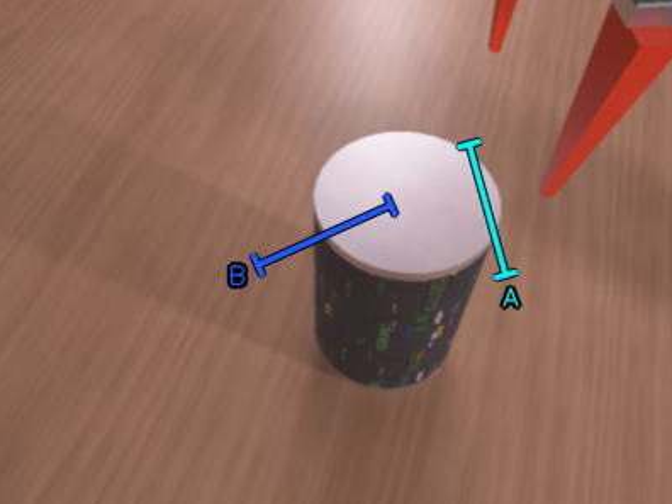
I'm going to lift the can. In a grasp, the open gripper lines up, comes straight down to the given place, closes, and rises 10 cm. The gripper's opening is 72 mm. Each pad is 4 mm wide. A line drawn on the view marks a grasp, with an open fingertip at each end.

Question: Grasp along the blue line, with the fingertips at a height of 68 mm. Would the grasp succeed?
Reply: No.
